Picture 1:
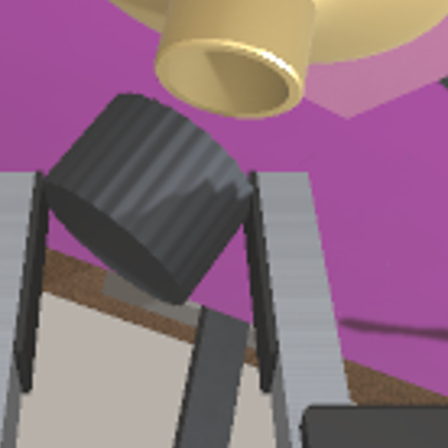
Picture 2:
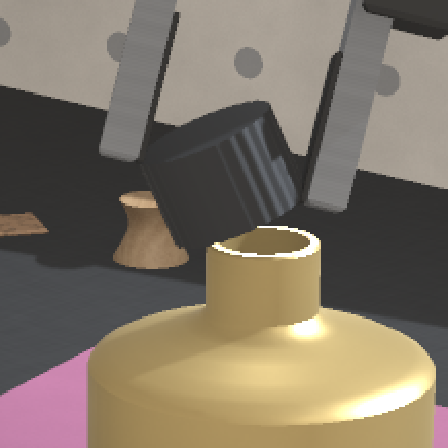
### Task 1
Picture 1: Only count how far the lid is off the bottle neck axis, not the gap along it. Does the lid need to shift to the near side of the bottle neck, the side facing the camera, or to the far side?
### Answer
near
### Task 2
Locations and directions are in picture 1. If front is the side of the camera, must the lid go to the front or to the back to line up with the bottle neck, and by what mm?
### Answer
To the front, 10 mm.
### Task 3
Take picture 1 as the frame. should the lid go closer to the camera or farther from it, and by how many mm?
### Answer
closer to the camera, 10 mm
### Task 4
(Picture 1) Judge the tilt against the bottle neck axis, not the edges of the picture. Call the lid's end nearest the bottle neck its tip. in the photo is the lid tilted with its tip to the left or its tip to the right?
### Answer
right
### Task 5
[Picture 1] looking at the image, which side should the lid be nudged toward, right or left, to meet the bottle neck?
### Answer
right
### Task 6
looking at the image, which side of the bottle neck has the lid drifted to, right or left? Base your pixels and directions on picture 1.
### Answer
left
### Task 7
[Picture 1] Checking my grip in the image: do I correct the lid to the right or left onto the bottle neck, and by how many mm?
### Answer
Right, 4 mm
